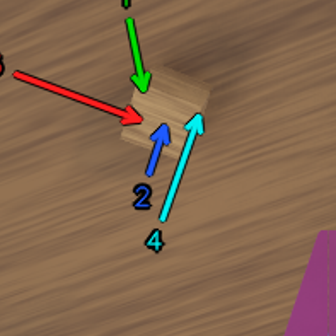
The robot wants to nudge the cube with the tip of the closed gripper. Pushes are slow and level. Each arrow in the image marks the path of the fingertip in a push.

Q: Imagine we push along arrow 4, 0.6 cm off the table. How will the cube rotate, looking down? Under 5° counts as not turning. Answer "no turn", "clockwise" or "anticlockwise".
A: anticlockwise
